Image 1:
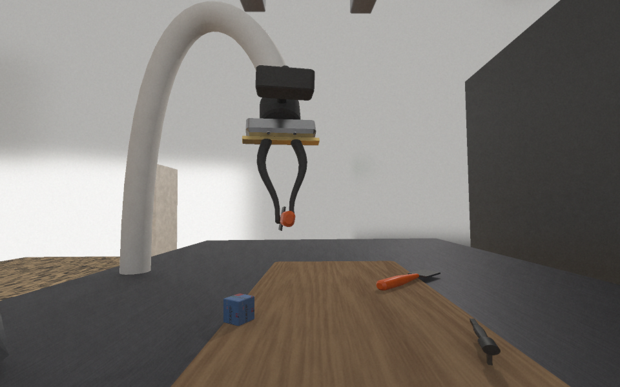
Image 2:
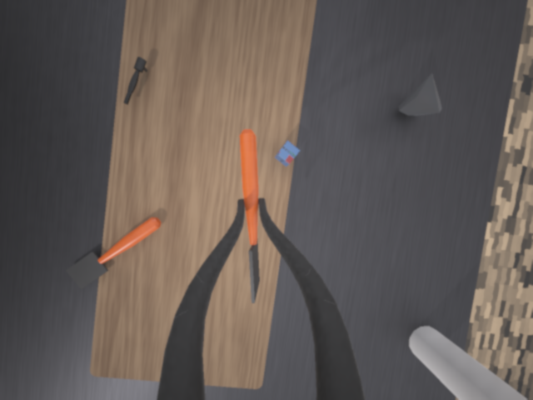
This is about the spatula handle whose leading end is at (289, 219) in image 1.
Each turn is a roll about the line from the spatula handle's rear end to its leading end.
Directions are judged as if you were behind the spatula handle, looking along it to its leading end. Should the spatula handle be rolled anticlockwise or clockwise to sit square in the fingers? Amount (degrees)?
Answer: 10.0 degrees clockwise
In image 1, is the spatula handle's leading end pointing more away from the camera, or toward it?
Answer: toward
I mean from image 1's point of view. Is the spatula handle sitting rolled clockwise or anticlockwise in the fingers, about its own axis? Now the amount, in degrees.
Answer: 10.0 degrees clockwise
